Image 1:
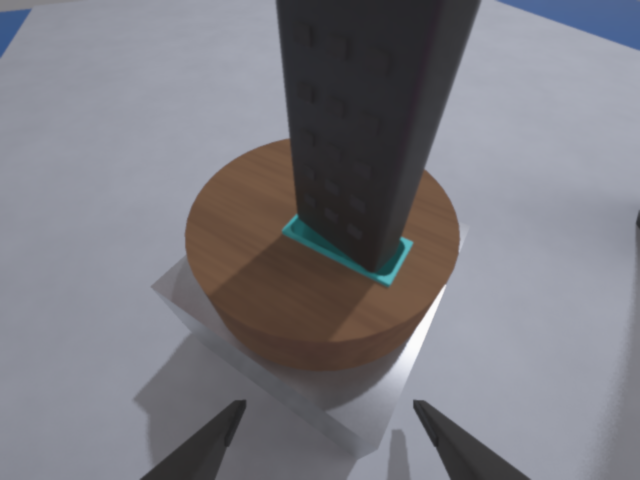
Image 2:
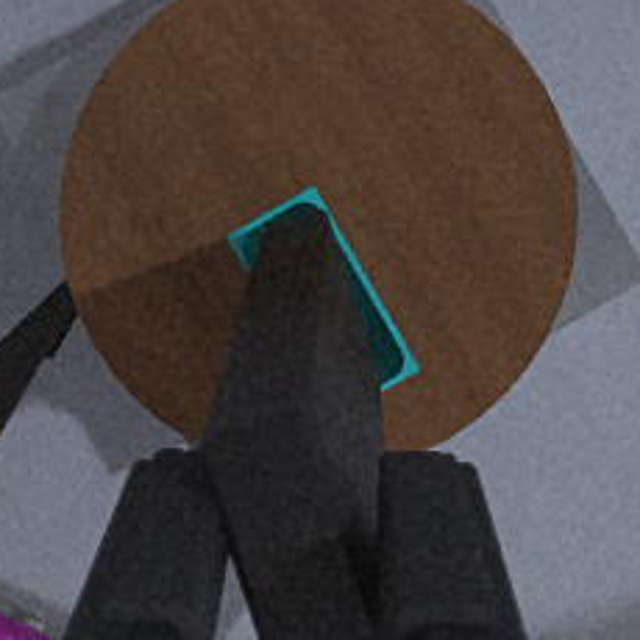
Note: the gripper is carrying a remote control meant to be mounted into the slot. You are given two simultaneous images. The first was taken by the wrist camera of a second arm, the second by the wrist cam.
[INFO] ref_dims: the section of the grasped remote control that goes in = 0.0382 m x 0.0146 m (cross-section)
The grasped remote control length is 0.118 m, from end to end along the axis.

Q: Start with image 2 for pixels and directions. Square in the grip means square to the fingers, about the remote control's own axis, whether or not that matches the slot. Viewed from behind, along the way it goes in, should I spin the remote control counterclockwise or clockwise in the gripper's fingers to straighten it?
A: clockwise
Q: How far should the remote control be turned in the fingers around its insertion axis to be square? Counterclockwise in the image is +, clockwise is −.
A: -19°
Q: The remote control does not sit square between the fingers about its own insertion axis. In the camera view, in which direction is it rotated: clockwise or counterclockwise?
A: Counterclockwise
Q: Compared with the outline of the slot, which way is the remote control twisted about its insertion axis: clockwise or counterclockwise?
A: It's twisted clockwise.
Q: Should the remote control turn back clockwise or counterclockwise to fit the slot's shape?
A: counterclockwise
